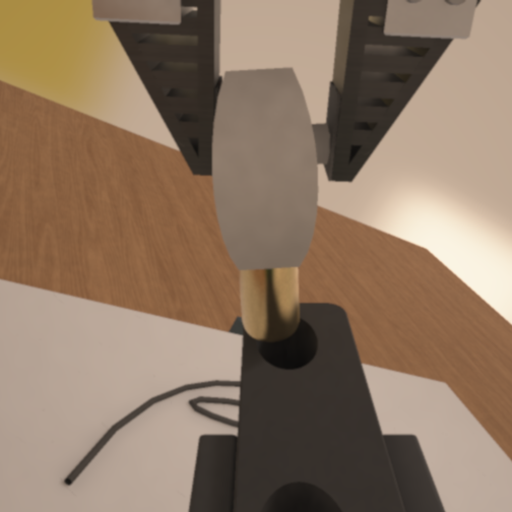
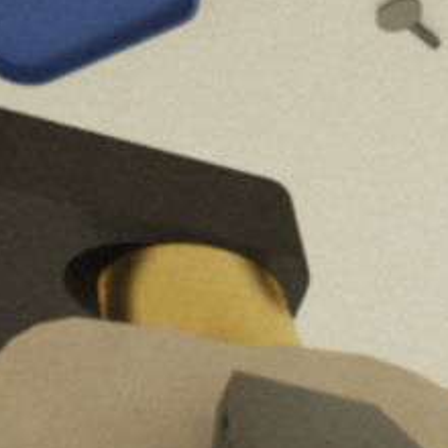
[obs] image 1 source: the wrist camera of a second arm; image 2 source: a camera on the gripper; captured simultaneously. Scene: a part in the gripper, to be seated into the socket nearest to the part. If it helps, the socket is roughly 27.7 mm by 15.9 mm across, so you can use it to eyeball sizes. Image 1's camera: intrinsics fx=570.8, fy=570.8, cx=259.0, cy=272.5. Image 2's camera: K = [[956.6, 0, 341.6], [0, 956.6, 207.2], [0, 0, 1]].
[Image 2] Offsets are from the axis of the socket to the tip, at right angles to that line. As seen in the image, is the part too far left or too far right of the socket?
Too far right
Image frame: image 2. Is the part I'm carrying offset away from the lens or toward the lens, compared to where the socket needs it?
It's offset toward the lens.
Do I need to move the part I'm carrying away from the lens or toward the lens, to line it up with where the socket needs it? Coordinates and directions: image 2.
I need to move it away from the lens.
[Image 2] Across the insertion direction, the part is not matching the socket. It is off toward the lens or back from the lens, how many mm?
Toward the lens, 2.7 mm.
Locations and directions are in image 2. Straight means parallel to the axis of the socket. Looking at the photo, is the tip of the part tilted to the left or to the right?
To the left.
